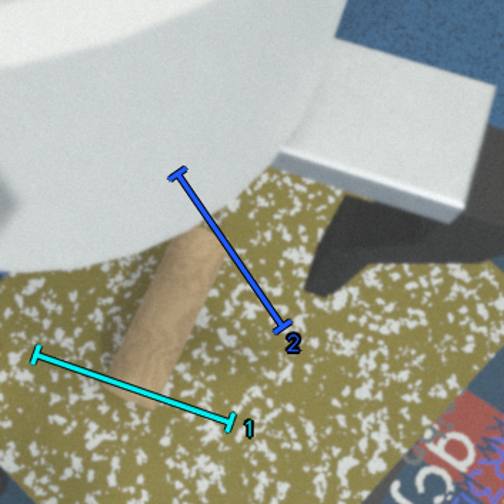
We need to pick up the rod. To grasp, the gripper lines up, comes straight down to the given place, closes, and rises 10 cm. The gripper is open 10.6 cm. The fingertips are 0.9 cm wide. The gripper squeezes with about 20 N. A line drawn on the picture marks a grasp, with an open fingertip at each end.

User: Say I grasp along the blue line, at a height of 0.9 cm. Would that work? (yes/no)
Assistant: no
